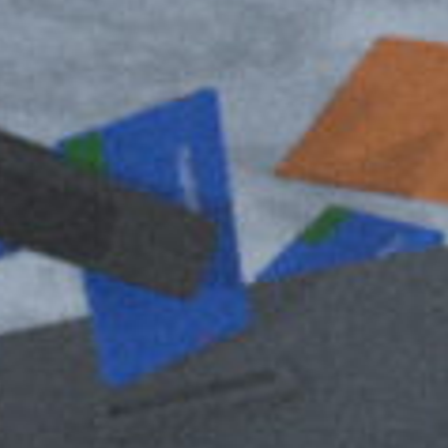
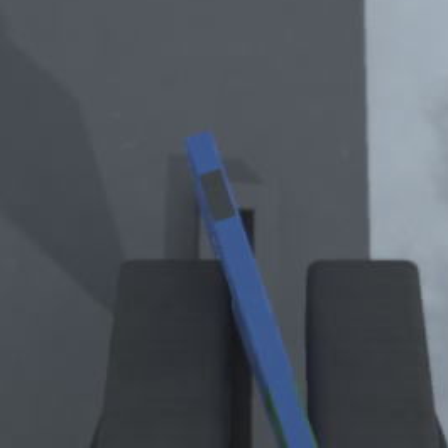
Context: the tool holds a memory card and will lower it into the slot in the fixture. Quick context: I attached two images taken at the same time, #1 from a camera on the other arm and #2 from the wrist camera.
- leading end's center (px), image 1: [178, 354]
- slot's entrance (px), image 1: [193, 392]
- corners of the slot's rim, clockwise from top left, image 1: [106, 404], [271, 369], [279, 380], [112, 416]
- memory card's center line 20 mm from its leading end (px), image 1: [153, 209]
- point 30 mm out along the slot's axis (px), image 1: [192, 193]
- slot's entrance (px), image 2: [238, 328]
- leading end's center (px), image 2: [253, 338]
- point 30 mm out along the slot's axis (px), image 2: [319, 257]
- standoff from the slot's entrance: 6.9 mm
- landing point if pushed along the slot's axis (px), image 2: [238, 351]
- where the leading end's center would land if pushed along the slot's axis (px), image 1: [179, 395]
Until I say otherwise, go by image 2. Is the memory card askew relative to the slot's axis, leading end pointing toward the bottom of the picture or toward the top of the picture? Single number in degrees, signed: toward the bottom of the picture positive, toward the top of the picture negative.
-4
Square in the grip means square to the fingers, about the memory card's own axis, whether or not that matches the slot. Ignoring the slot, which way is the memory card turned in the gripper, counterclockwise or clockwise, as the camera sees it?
It's turned counterclockwise in the gripper.
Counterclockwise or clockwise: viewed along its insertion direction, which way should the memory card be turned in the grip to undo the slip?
It should be turned clockwise in the grip.
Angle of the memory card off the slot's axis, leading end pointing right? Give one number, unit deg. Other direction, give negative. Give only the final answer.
+13
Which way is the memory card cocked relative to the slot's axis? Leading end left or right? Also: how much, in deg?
right, 13°
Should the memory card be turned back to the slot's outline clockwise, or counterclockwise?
clockwise
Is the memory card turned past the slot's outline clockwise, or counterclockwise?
counterclockwise
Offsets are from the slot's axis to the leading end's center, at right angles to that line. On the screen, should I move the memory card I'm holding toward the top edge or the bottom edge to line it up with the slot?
top
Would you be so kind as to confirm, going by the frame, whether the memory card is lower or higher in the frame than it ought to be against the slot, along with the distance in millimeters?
Lower, 2.2 mm
